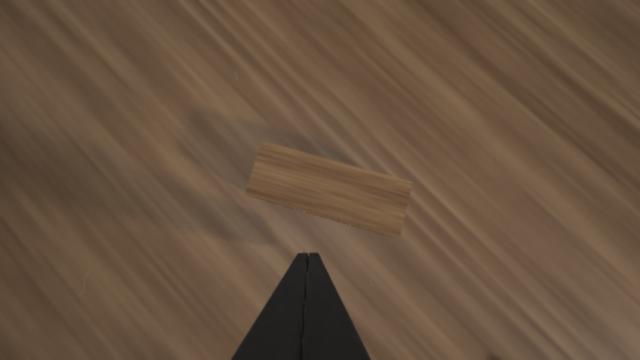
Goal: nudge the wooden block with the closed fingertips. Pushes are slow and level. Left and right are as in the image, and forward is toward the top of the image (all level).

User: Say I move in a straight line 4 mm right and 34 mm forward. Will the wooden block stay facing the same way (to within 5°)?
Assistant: No
